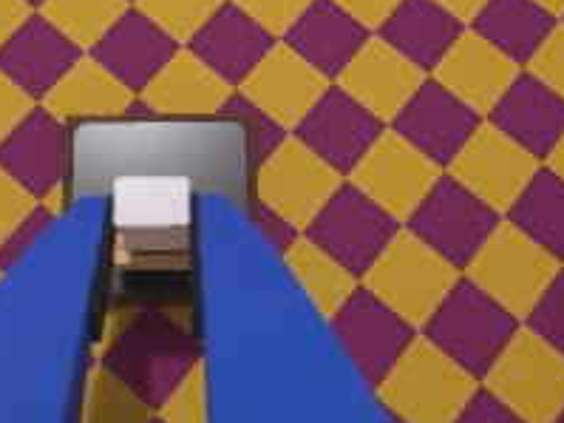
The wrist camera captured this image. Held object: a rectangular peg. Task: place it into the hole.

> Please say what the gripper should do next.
It's lined up and straight, so slide it straight in.
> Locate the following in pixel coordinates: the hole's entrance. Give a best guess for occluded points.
(159, 230)
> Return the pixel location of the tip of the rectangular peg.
(157, 229)
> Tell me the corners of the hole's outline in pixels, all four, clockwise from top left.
(126, 209), (191, 207), (192, 252), (125, 253)
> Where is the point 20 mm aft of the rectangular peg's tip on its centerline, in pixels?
(154, 216)
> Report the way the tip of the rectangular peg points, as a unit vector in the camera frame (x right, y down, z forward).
[-0.03, 0.32, 0.95]
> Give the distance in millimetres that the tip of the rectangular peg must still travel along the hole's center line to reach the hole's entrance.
Can't tell exactly when looking along the axis: probably 0 to 10 mm. A side view would settle it.
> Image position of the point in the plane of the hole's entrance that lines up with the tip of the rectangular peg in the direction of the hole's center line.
(157, 230)
